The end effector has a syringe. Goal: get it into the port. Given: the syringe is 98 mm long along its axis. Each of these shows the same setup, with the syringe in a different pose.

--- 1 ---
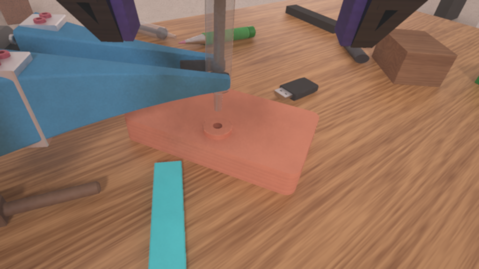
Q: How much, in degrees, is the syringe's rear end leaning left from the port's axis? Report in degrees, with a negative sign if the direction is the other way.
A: 0

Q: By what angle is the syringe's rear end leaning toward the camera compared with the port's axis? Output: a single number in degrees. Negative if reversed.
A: 0

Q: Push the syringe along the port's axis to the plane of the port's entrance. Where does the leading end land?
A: (217, 125)

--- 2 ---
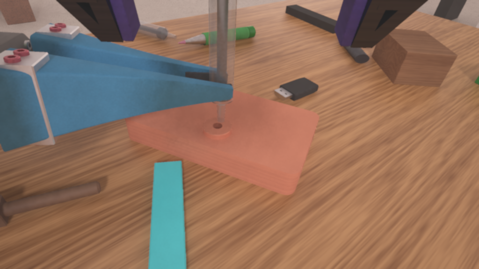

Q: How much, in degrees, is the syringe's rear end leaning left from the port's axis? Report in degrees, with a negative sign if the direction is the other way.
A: 1

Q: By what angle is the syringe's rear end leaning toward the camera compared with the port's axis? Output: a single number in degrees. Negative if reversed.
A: -6

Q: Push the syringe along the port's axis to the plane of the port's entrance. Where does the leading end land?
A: (220, 123)
